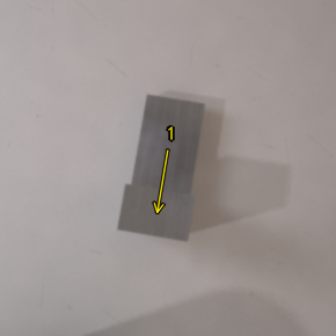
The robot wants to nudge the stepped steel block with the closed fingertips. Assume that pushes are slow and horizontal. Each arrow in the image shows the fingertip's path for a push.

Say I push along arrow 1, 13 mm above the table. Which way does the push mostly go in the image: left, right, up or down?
down

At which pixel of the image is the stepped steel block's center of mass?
(161, 185)

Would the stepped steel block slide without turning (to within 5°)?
Yes.
